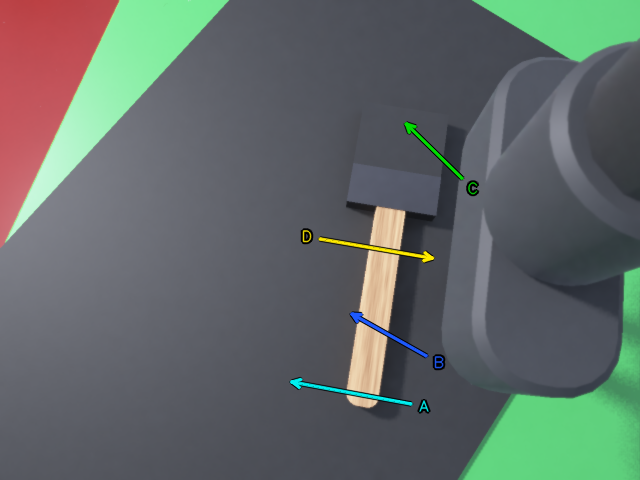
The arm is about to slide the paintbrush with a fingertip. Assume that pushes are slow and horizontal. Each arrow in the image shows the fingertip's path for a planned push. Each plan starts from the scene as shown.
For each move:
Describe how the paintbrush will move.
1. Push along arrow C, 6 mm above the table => It slides, and turns counterclockwise by about 15° (seen from above).
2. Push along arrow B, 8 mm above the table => It slides, and turns clockwise by about 15° (seen from above).
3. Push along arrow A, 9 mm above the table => It slides, and turns clockwise by about 20° (seen from above).
